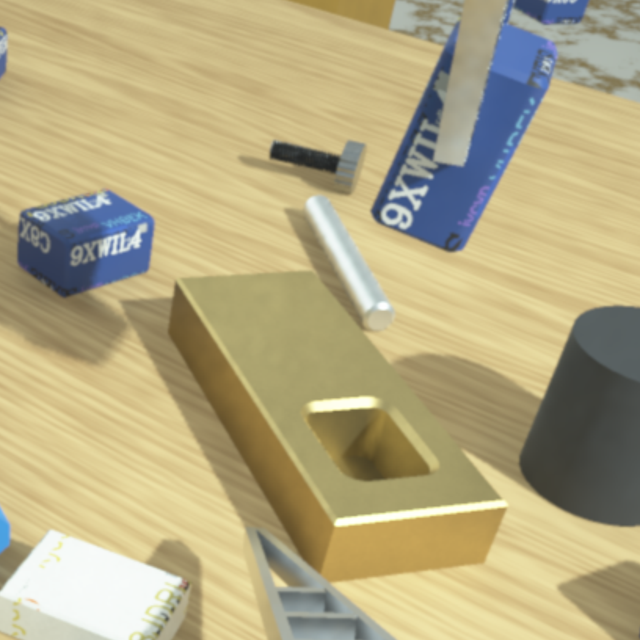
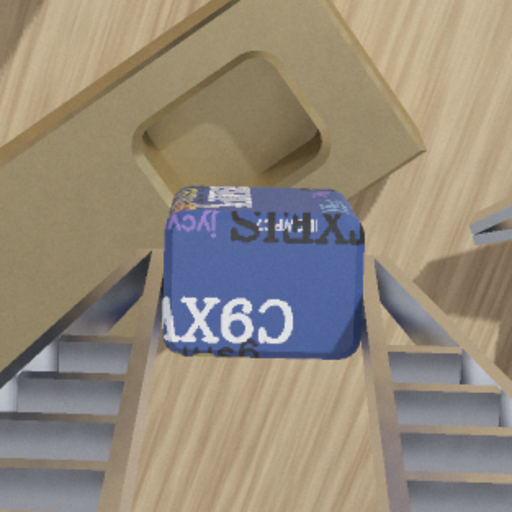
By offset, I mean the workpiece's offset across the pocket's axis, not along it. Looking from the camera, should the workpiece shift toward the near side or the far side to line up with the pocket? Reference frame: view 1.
Far side
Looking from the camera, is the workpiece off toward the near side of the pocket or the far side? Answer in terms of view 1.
Near side
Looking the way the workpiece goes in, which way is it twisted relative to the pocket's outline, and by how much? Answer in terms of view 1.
Clockwise, 36°
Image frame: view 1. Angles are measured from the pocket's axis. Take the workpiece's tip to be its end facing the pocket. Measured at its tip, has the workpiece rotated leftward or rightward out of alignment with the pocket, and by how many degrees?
Leftward, 9°
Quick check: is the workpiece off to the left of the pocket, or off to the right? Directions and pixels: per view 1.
It's off to the left.
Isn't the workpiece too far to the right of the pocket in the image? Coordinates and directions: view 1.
No
